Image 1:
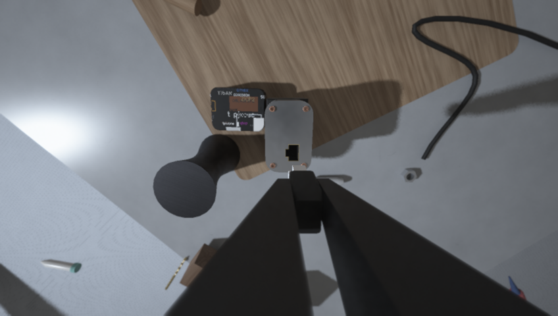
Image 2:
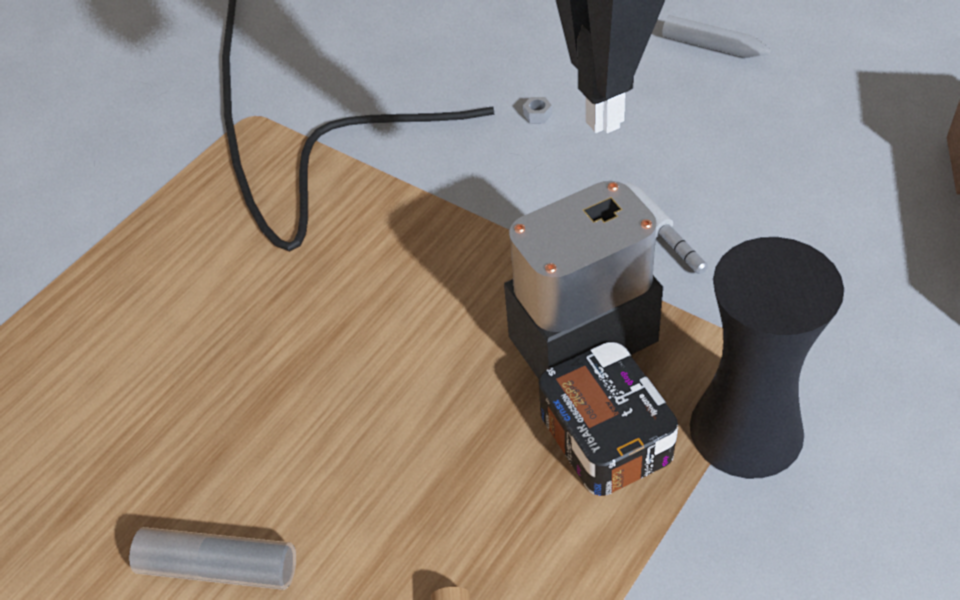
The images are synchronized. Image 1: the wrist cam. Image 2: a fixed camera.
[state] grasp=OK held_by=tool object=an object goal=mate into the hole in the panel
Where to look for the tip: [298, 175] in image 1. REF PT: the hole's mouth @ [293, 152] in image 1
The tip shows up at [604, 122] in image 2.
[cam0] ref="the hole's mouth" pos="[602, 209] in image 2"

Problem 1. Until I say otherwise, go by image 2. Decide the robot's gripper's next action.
It's lined up and straight, so push it straight in.
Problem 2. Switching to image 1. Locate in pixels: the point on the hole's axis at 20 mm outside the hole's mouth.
[295, 161]
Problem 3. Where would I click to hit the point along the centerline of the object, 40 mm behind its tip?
[307, 214]
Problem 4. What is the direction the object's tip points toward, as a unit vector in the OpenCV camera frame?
[0.00, -0.29, 0.96]
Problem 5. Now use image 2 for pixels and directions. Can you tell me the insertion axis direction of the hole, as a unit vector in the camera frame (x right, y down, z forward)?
[0.08, 0.63, 0.77]
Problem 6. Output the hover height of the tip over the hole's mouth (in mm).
44.7 mm
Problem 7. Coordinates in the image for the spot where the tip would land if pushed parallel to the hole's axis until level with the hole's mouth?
[603, 210]
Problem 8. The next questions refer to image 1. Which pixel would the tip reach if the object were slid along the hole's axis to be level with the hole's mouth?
[293, 153]
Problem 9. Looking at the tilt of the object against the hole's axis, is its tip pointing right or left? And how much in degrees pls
0.0°
